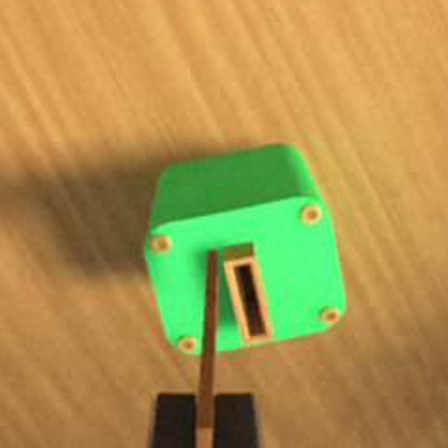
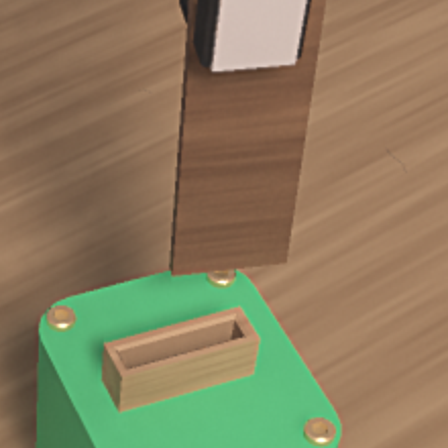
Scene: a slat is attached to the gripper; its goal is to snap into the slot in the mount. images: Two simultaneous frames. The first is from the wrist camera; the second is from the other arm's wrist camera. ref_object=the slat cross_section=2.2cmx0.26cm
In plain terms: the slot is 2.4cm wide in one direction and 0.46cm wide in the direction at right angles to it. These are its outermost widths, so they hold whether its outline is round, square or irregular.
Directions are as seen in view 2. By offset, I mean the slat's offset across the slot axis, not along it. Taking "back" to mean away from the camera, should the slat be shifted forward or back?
forward
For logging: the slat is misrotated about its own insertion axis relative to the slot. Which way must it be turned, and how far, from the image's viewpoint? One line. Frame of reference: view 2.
counterclockwise 12 degrees
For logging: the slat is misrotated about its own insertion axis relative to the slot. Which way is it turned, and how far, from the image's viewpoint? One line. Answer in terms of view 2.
clockwise 12 degrees
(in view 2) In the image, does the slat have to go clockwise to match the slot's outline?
No.
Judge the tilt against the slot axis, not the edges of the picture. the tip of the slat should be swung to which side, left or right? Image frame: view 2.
left
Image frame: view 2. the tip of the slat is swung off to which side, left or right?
right
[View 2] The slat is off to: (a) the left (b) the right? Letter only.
b
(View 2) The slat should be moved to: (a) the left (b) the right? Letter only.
a
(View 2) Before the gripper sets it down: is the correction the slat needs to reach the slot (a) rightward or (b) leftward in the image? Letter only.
b
